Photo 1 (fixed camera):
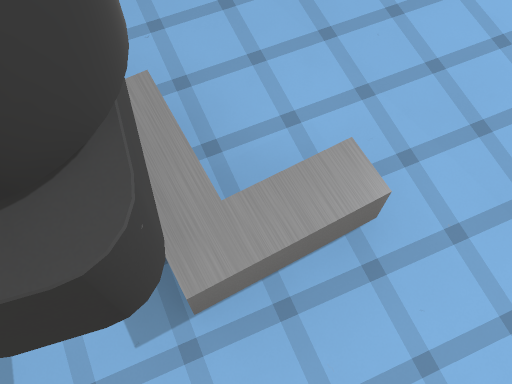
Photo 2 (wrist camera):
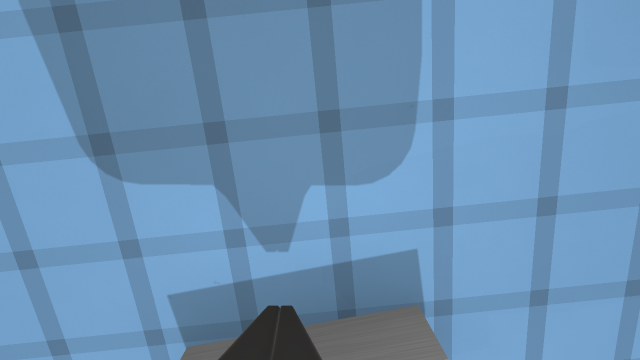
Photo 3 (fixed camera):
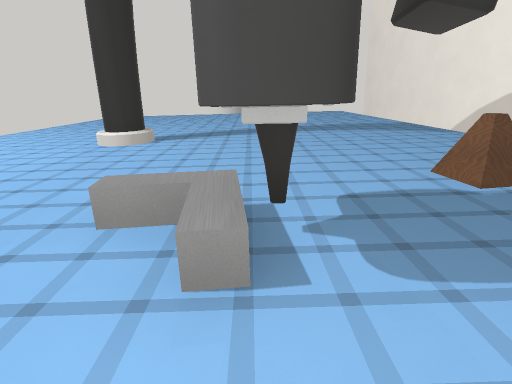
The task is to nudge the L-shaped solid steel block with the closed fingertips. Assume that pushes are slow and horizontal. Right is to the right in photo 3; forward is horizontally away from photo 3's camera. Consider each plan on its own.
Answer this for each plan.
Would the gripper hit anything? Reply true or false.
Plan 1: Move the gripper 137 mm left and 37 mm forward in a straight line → true
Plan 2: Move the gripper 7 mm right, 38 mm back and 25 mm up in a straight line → false
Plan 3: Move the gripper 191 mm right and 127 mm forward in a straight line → true
